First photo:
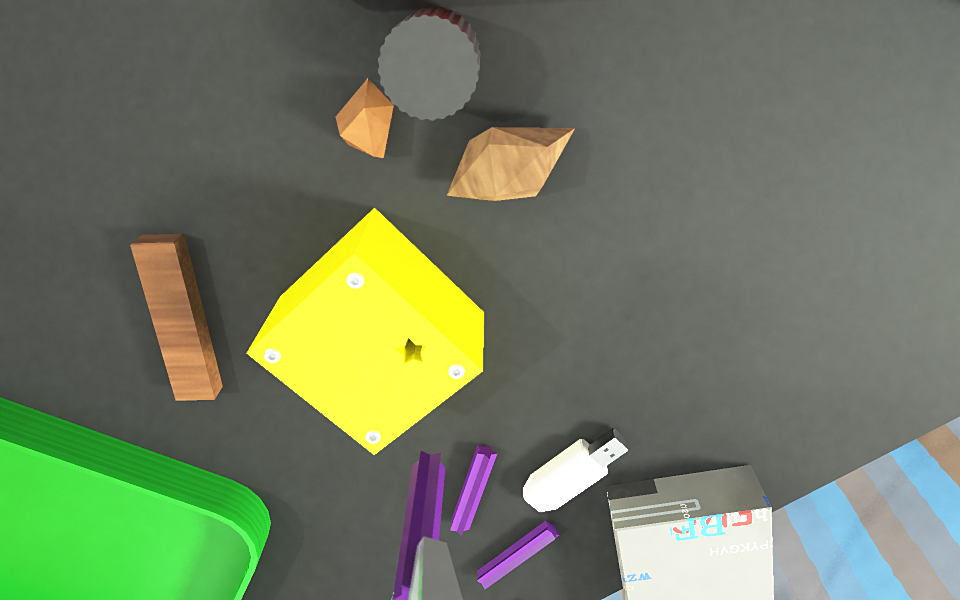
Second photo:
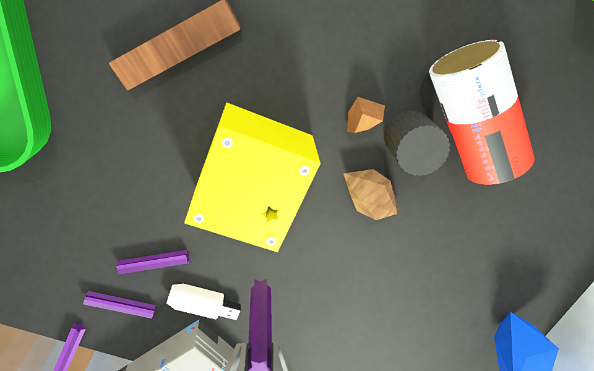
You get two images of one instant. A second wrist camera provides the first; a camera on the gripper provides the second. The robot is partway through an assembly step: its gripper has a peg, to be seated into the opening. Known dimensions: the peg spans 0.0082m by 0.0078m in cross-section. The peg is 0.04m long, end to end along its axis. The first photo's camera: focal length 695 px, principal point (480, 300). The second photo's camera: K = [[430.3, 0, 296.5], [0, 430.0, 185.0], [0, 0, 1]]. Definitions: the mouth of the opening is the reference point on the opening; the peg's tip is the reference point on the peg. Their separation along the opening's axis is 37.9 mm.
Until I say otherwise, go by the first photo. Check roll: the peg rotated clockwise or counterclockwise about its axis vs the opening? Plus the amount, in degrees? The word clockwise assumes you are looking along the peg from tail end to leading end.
22 degrees counterclockwise

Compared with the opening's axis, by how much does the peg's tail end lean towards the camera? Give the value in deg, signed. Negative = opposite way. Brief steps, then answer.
If it were straight, the peg would be seen about 41° from end-on
It's seen about 41° from end-on
Its tail end leans 41 - 41 = 0°
Final answer: 0

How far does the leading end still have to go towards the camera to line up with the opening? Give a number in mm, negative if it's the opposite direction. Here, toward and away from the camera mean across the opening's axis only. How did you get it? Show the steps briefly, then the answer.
The first photo: leading end at (429, 462), opening at (411, 351)
The second photo: leading end at (260, 285), opening at (271, 214)
Let g be the gap along the axis, d the offset away from the first photo's camera, and s the offset to the right in the first photo
s ≈ 9.4 mm
In the first photo it looks 26.1 mm out along the axis: 0.53 g + 0.85 d - 0.04 s = 26.1
In the second photo it looks -4.8 mm across the axis (right is positive): -0.97 d + 0.26 s = -4.8
Solving: g = 38.0 mm, d = 7.5 mm
Final answer: 7.5

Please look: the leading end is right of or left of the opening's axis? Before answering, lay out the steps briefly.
Leading end at (429, 462), opening at (411, 351)
Gap along the axis ≈ 37.9 mm
Pushed straight in, it lands at (439, 377)
Its miss has a component of 32.0 px right
Scale that way ≈ 3.39 px/mm
Offset = 32.0 / 3.39 = 9.4 mm
Final answer: right
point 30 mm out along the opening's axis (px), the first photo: (399, 413)
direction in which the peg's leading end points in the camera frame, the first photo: [0.02, -0.46, 0.89]
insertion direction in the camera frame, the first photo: [0.02, -0.46, 0.89]
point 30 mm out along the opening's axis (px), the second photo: (271, 251)
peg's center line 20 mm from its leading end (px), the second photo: (260, 321)
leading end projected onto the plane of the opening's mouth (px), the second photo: (261, 234)
